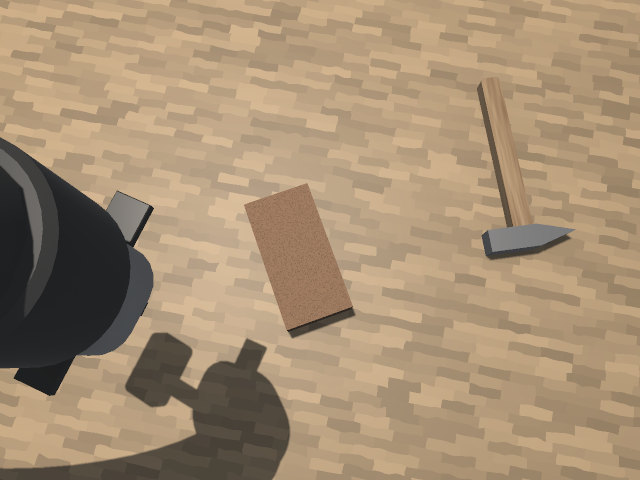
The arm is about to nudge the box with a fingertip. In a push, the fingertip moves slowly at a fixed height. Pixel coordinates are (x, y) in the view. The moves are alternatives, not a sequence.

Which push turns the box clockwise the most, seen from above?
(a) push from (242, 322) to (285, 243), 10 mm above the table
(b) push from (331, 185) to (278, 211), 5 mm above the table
(a)
